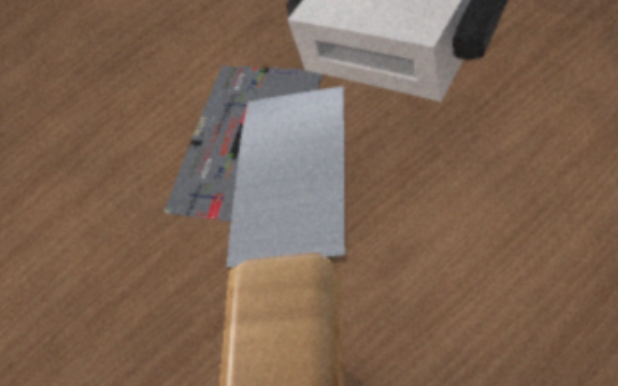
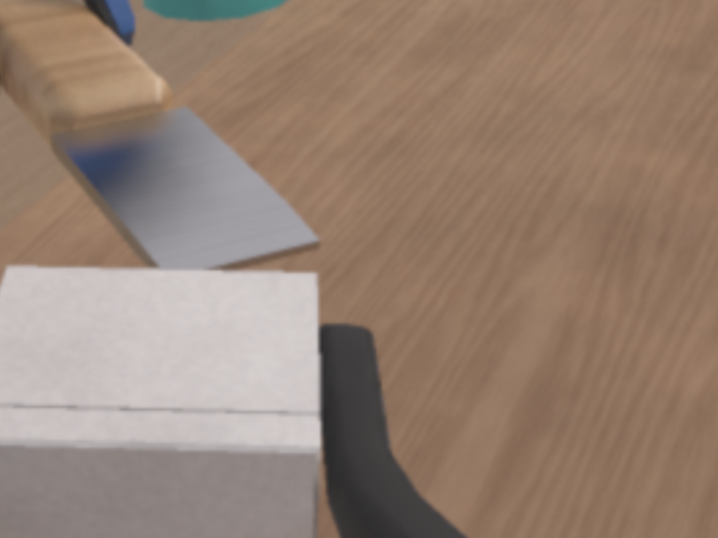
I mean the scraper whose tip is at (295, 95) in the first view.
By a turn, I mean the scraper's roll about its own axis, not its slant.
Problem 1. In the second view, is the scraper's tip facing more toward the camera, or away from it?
toward

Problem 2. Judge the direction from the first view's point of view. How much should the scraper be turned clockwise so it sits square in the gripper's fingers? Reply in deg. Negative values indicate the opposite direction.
10

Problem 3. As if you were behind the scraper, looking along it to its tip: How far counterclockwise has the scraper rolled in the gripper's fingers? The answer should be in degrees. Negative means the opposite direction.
10

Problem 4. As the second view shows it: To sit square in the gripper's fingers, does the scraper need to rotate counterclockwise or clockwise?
counterclockwise

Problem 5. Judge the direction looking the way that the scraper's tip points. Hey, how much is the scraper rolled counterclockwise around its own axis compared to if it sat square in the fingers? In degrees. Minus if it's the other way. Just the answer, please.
10
